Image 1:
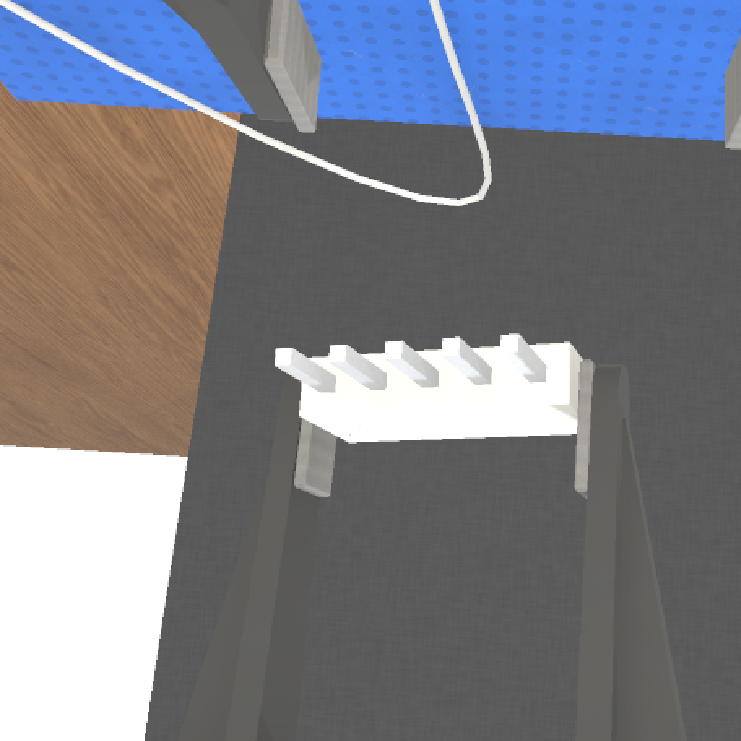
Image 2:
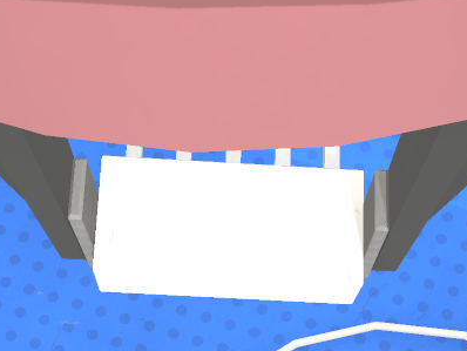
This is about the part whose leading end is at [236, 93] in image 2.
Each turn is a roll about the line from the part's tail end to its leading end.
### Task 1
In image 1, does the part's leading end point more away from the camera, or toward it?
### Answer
Toward

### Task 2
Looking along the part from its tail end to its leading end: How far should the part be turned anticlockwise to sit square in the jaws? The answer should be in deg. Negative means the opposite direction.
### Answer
2
